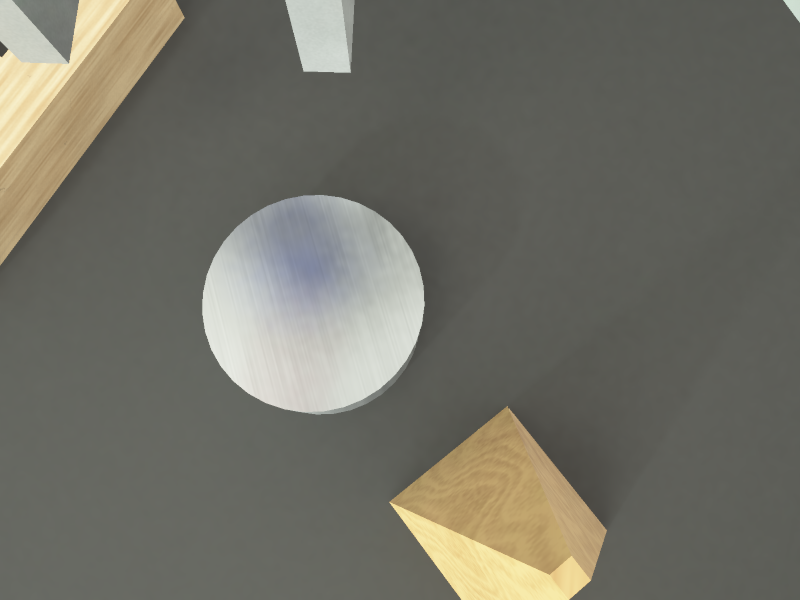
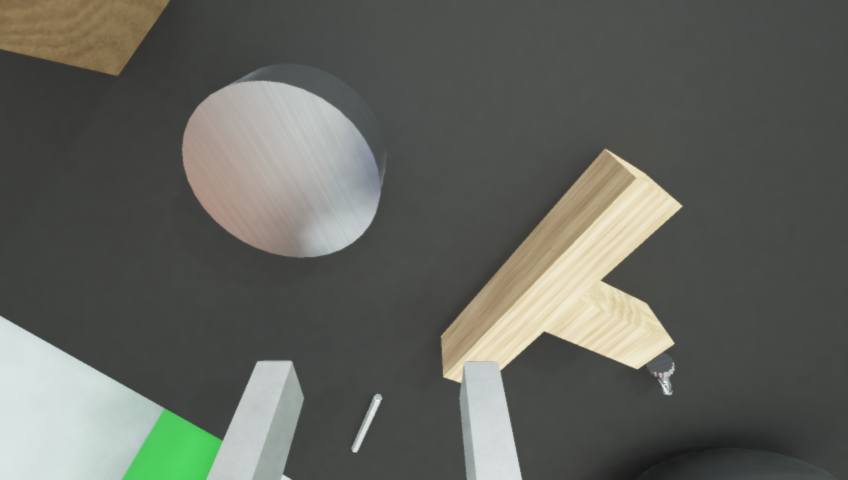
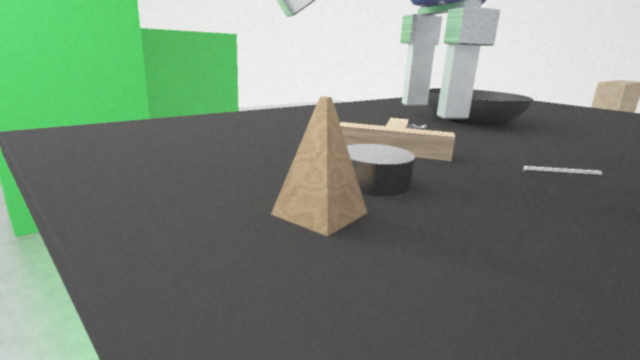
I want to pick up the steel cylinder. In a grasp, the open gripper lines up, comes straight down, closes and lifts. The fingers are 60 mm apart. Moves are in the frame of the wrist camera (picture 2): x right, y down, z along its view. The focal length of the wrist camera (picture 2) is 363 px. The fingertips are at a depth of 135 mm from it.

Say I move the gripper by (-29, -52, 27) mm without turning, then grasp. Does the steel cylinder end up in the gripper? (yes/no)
no

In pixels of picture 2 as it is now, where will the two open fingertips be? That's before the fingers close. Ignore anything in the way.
(255, 236) and (390, 237)

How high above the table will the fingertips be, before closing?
5 mm

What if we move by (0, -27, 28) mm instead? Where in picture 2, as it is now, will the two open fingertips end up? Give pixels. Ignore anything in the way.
(320, 294) and (454, 294)

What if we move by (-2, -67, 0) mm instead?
(295, 197) and (456, 197)
